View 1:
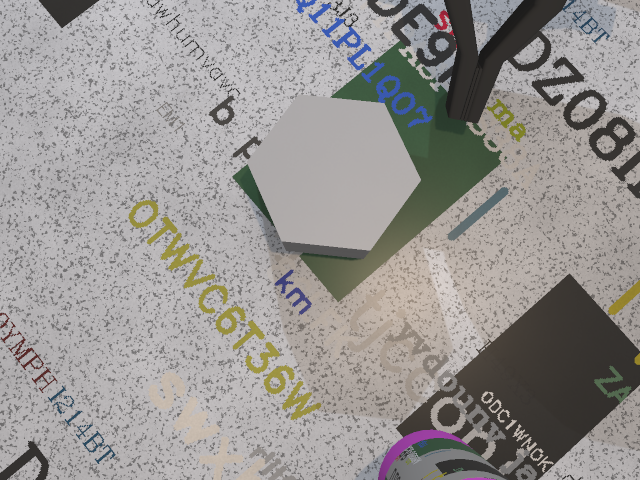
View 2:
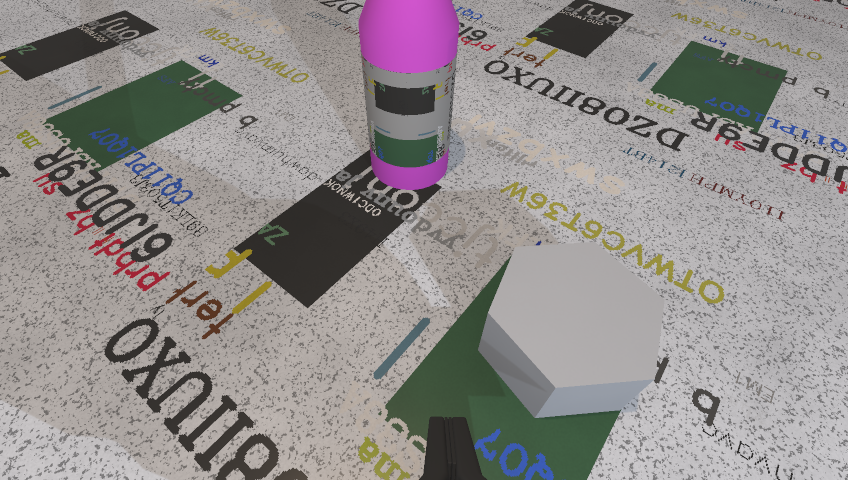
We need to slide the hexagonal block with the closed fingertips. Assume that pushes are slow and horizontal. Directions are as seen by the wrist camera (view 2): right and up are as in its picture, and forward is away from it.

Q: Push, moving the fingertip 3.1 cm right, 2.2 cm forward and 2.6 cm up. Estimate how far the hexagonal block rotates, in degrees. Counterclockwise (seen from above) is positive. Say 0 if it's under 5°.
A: -12

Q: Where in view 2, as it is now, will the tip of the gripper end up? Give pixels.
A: (527, 342)

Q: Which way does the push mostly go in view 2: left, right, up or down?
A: up

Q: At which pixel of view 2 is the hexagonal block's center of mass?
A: (566, 326)

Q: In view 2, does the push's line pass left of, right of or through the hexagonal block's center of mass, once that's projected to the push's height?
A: Left of it

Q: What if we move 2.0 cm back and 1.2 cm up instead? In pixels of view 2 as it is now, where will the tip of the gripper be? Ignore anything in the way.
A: (450, 432)

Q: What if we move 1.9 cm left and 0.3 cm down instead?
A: (387, 451)
